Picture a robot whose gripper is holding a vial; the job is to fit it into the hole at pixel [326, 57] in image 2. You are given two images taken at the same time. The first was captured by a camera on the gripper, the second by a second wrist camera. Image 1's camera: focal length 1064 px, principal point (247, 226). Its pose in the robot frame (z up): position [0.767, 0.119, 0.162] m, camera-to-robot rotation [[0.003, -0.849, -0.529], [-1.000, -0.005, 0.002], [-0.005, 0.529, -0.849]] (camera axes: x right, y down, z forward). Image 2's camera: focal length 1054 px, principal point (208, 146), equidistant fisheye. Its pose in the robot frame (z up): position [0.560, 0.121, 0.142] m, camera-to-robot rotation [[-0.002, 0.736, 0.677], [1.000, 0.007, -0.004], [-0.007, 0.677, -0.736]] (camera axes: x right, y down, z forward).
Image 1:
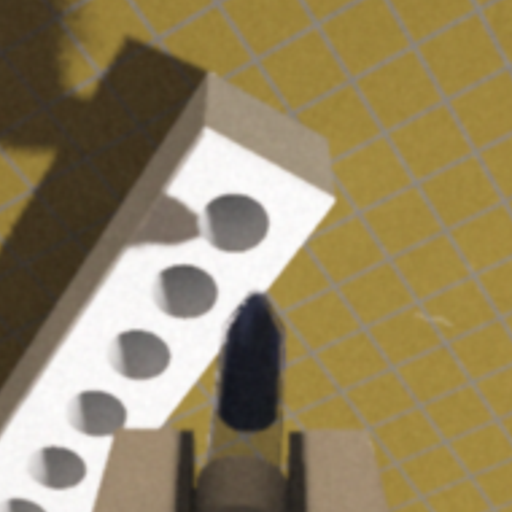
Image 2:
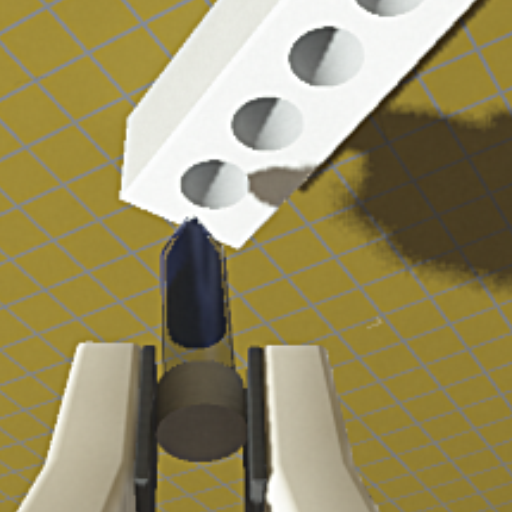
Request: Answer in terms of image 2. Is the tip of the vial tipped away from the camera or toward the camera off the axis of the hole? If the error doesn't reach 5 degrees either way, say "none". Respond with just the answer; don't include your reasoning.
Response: Away
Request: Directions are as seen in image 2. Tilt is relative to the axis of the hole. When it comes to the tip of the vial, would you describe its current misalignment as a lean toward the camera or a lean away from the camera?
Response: Away
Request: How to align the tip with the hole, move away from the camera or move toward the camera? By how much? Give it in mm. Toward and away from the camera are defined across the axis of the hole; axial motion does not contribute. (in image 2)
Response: Toward, 20.4 mm
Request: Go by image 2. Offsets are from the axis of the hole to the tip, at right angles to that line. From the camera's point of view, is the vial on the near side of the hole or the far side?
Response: The far side.
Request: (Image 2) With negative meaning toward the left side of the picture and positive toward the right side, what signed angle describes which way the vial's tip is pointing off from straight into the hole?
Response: -3°
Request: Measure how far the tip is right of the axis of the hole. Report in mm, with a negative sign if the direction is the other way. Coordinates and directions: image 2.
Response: -21.0
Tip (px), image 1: (256, 293)
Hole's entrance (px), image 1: (138, 355)
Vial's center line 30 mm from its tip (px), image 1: (244, 456)
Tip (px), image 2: (191, 221)
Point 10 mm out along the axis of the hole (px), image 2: (332, 101)
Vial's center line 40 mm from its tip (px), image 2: (202, 425)
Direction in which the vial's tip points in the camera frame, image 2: [-0.05, -0.57, 0.82]
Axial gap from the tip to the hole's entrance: 12.3 mm
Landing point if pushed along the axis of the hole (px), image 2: (192, 164)
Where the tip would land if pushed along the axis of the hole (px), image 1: (256, 247)
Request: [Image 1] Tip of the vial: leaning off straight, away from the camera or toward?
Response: Toward
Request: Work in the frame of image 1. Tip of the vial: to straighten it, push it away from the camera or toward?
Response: Away
